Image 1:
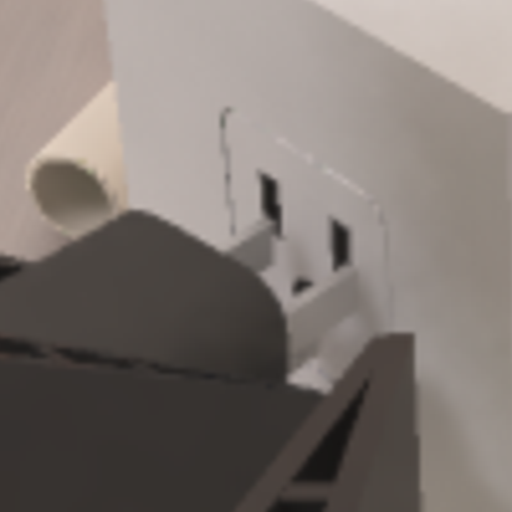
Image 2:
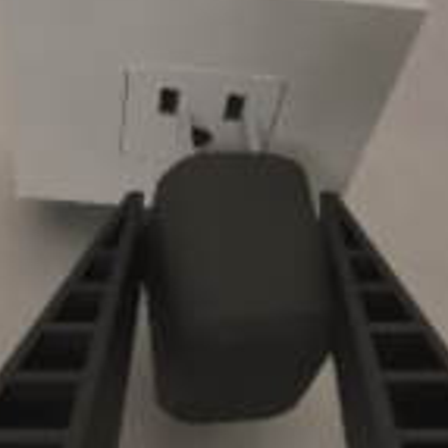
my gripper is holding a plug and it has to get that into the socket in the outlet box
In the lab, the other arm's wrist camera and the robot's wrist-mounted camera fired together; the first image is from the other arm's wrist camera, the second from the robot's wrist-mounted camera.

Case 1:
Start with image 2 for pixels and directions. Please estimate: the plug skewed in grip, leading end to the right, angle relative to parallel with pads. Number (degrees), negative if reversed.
-8
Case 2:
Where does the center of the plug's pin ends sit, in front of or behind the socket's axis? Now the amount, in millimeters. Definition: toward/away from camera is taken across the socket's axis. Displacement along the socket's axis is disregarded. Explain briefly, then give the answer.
Image 2: leading end at [207, 136], socket at [198, 120]
Image 1: leading end at [310, 298], socket at [308, 264]
Let g be the gap along the axis, d the offset away from image 2's camera, and s the offset to the right in image 2
s ≈ 1.9 mm
In image 2 it looks 3.2 mm out along the axis: 0.81 g + 0.59 d = 3.2
In image 1 it looks 3.6 mm across the axis (down is positive): 0.79 d + 0.61 s = 3.6
Solving: g = 1.7 mm, d = 3.1 mm
Final answer: Behind, 3.1 mm
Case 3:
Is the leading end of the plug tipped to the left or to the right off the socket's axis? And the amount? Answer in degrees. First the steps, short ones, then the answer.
Leading end at [207, 136]
50 mm back along its center line: [247, 375]
If it were straight, that would be at [200, 383]
The difference has a component of 47.2 px to the right
At about 6.05 px/mm, that's 47.2 / 6.05 = 7.8 mm
Its tail end leans asin(7.8 / 50) = 9° that way, so its leading end points to the left
Final answer: Left, 9 degrees
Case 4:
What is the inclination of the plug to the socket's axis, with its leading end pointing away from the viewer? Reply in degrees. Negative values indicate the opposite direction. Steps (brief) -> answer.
If it were straight, the plug would be seen about 55° from end-on
It's seen about 53° from end-on
Its tail end leans 55 - 53 = 2° toward the viewer, so its leading end points away from the viewer
Final answer: 2
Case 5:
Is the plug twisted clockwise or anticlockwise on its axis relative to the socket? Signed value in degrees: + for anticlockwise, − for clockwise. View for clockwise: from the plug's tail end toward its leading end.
-4
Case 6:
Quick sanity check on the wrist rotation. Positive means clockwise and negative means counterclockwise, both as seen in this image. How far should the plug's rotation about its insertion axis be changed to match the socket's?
-4°
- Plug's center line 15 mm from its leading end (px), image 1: [218, 358]
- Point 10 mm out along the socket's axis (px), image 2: [197, 163]
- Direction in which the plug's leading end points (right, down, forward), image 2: [-0.15, -0.77, 0.62]
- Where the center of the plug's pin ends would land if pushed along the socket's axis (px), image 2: [208, 129]
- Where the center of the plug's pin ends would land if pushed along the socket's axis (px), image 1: [321, 292]
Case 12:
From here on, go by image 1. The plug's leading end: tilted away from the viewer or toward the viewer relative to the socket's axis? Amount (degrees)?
Away, 9 degrees
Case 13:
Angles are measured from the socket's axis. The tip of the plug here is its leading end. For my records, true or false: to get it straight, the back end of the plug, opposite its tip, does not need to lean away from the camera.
False
